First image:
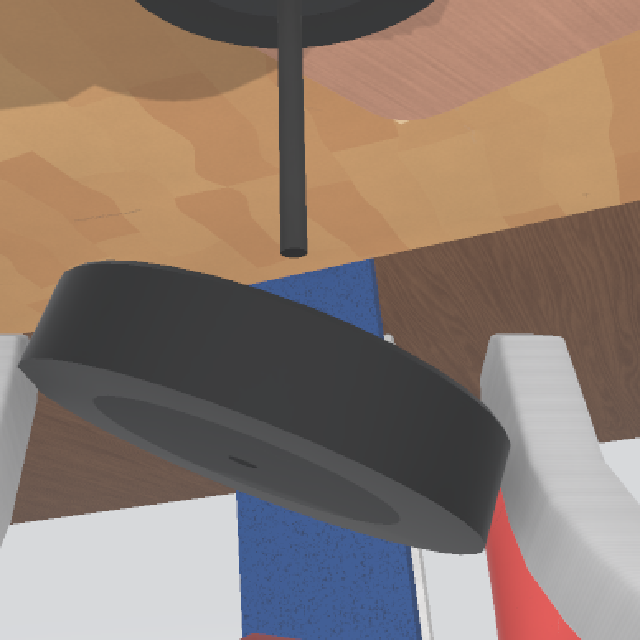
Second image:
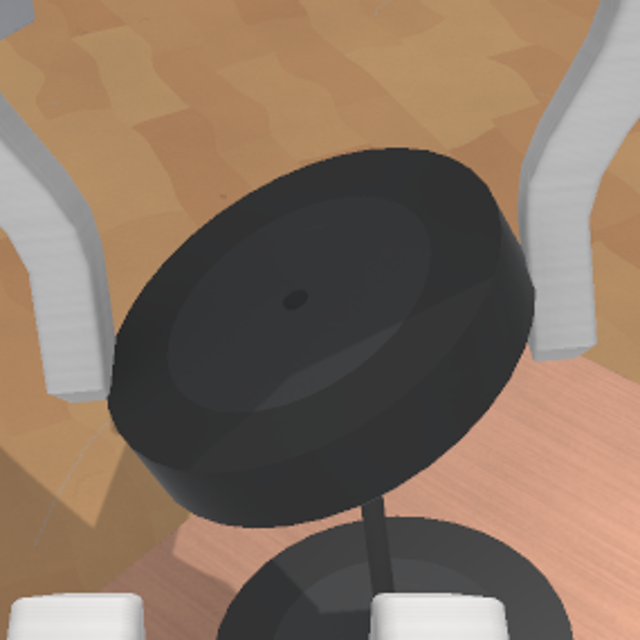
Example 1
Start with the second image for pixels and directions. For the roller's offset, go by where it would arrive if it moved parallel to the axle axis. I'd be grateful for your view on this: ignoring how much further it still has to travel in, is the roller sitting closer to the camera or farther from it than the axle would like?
closer

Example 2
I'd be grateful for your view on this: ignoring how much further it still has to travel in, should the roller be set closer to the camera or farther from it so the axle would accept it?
farther

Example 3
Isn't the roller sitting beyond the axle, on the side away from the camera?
No

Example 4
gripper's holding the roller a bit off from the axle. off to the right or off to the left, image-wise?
to the left

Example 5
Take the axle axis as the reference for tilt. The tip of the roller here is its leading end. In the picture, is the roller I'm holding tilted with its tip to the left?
No
